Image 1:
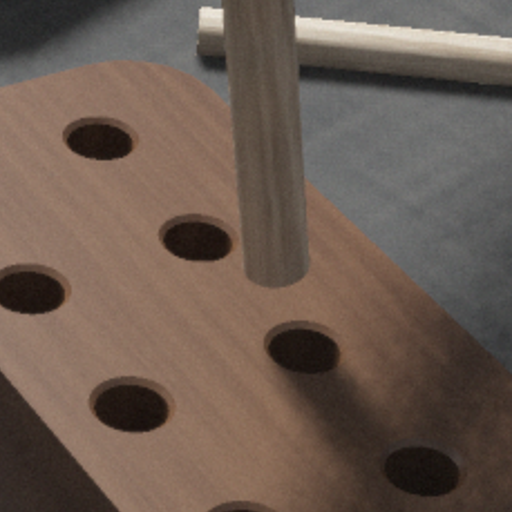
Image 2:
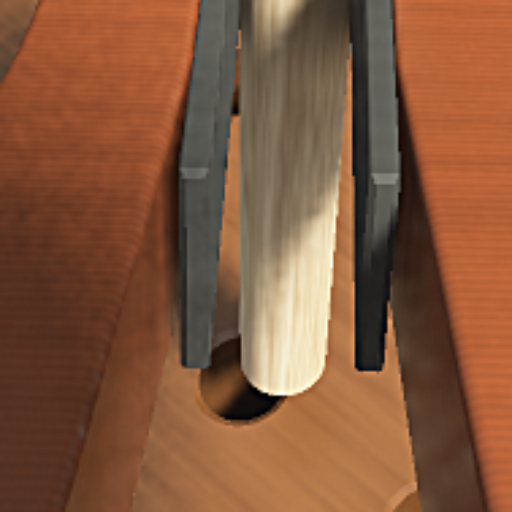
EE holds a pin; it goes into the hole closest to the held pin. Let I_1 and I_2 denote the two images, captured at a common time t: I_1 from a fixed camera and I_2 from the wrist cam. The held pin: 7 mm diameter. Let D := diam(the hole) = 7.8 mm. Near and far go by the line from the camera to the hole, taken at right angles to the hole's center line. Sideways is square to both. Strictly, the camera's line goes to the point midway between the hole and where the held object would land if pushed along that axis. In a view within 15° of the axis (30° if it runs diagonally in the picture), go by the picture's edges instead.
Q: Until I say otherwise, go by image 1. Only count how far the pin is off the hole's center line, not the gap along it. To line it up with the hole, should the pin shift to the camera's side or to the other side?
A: the camera's side
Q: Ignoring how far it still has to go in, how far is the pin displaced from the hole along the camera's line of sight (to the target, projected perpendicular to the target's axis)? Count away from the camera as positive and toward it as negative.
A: +2.5 mm
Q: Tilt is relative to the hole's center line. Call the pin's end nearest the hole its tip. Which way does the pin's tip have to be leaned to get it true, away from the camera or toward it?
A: Toward
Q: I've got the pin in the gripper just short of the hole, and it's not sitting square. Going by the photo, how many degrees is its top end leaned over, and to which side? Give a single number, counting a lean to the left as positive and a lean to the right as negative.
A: 9°
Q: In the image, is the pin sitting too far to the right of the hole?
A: No
